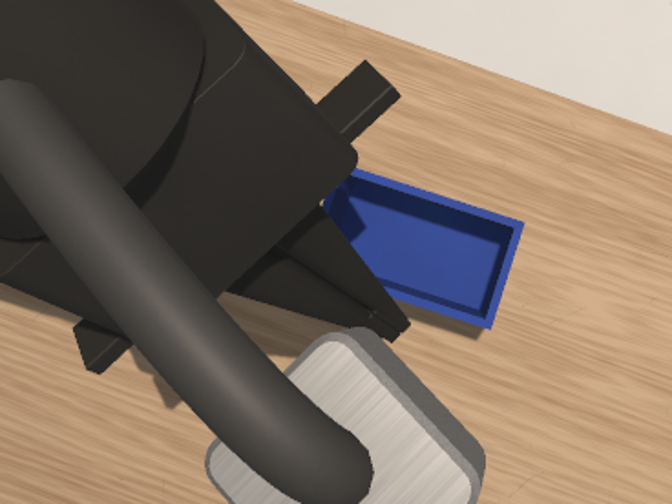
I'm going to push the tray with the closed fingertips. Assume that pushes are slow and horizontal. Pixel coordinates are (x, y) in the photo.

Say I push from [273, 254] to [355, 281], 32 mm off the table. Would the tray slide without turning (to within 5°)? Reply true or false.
false
